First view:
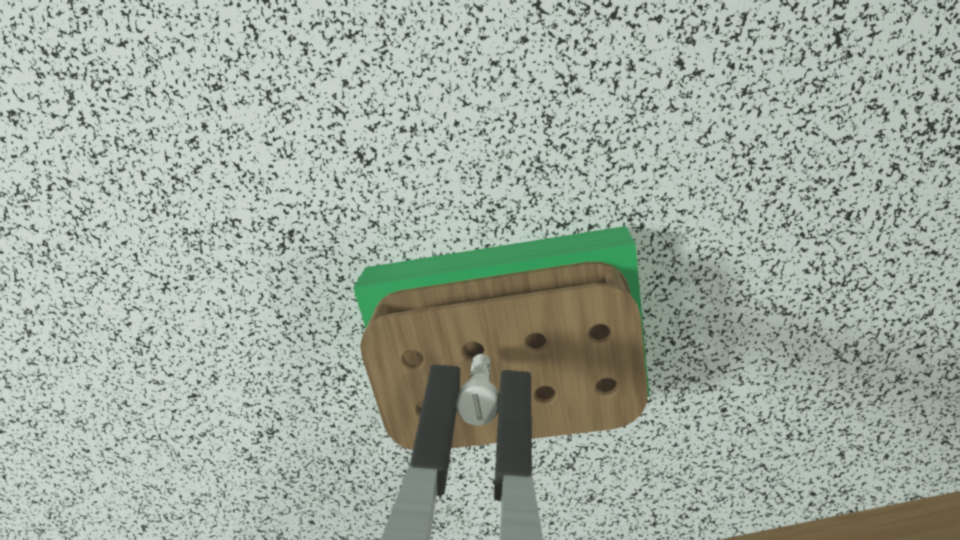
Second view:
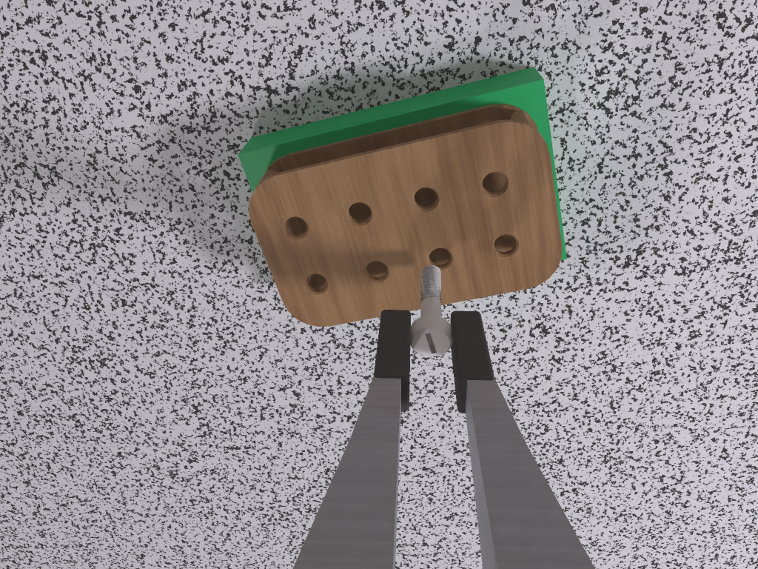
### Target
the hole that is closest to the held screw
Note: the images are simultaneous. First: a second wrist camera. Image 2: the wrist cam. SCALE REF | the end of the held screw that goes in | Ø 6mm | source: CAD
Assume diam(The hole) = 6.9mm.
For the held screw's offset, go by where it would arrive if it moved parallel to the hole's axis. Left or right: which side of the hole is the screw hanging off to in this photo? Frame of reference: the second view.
left
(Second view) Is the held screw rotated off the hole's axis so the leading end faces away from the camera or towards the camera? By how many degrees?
towards, 10 degrees
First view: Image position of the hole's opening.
[473, 351]
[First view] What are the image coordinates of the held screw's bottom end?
[481, 362]
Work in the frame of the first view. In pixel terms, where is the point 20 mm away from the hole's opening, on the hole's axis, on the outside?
[469, 387]
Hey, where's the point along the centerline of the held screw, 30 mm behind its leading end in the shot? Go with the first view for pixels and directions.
[477, 406]
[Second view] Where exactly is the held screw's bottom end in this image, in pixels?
[431, 272]
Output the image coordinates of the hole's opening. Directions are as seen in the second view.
[440, 258]
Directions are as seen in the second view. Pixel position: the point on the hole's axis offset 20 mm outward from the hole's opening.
[441, 291]
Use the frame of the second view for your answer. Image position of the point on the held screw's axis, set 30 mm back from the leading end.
[431, 342]
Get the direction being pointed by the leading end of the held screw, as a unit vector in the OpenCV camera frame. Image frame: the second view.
[0.06, -0.65, 0.76]
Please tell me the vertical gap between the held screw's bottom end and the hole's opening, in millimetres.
7.2 mm
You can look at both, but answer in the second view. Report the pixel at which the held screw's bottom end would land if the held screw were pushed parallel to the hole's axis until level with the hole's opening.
[430, 260]
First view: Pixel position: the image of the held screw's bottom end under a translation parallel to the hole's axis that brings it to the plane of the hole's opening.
[482, 350]
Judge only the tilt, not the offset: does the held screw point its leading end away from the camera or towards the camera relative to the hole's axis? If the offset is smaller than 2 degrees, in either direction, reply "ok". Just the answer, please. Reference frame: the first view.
away
